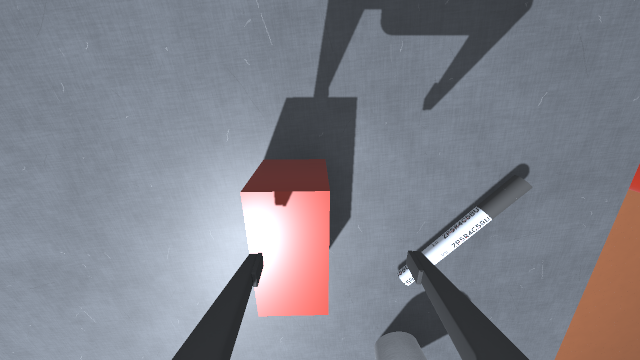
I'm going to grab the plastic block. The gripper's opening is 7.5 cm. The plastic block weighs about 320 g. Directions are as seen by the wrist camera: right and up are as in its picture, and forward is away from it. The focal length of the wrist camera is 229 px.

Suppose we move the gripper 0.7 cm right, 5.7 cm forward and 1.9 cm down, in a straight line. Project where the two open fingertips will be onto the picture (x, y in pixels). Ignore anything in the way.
(291, 257) and (388, 256)

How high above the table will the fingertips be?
4.6 cm

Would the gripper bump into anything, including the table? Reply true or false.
true

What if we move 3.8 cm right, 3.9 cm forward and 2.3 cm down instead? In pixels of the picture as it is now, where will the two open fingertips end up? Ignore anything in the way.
(332, 272) and (439, 271)

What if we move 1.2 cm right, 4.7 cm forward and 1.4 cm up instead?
(295, 217) and (398, 215)
